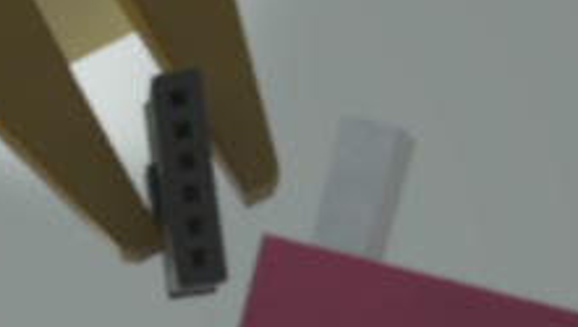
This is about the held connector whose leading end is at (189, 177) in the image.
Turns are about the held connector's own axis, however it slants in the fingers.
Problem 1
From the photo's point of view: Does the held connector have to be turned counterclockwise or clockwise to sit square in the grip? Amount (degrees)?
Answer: 19 degrees counterclockwise
